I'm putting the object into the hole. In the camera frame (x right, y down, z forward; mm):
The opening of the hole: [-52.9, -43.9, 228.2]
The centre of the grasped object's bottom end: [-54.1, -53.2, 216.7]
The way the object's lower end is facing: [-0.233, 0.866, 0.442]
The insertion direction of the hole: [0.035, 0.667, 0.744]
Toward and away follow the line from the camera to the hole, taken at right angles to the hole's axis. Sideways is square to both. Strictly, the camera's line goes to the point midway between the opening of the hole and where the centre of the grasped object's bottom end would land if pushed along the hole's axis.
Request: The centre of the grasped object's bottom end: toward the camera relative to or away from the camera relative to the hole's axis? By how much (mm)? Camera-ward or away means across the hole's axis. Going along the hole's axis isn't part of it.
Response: 0.5 mm toward
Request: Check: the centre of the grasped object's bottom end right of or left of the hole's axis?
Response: Left
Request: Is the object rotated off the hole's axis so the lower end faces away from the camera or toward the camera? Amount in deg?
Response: 16° toward
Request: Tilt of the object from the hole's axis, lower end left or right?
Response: Left
